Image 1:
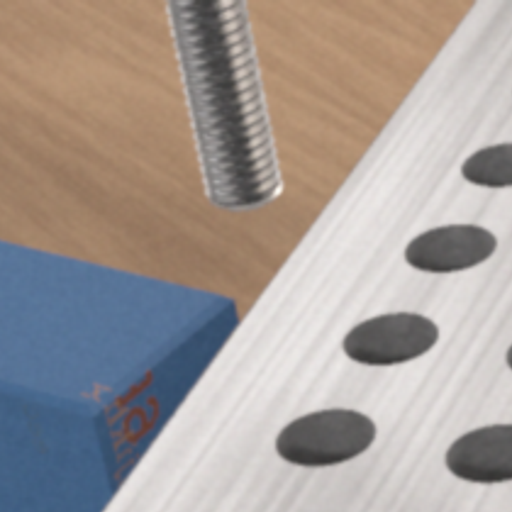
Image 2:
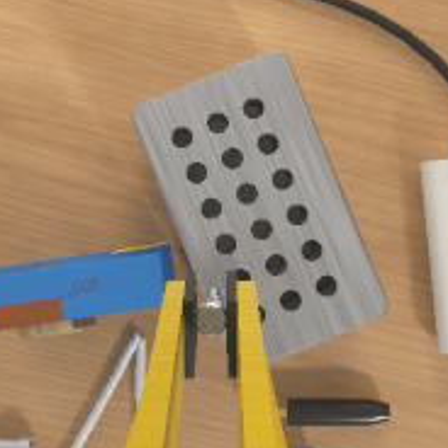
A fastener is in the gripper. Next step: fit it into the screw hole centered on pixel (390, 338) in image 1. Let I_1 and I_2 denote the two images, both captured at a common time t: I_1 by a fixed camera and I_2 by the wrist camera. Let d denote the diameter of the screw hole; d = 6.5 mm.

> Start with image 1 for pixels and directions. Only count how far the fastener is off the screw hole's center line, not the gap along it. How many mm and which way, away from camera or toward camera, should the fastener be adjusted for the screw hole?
4 mm toward the camera.
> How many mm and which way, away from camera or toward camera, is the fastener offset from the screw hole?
4 mm away from the camera.
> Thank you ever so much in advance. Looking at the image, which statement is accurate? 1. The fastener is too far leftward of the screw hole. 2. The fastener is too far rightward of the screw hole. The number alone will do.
1
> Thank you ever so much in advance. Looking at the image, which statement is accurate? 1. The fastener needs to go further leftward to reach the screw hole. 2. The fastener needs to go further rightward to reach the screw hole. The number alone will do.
2
